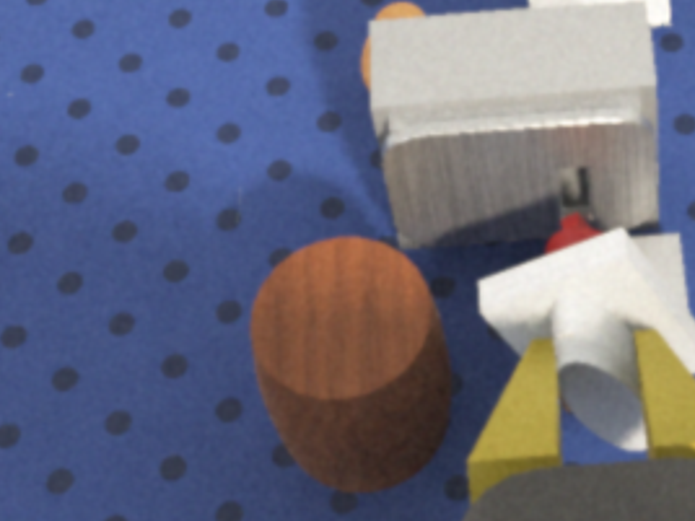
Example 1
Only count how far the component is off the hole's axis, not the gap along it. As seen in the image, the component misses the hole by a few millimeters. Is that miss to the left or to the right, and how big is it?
To the right, 2.4 mm
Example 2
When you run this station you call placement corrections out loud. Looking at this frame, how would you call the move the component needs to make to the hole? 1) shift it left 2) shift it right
1
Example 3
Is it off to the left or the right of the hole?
right
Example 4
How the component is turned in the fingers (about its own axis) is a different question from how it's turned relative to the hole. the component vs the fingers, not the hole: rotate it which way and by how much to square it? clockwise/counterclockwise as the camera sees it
clockwise, 23.1°
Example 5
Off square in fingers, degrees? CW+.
-23.1°
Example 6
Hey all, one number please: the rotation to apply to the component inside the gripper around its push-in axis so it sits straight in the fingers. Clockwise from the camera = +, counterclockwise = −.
23.1°
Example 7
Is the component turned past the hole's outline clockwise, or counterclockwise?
counterclockwise
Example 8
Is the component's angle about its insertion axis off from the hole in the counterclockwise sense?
Yes.
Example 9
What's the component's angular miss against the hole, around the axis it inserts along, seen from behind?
23.1 degrees counterclockwise
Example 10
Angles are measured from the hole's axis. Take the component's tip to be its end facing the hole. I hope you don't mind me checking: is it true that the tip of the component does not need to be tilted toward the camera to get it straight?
No
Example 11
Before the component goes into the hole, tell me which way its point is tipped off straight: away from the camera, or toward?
Away
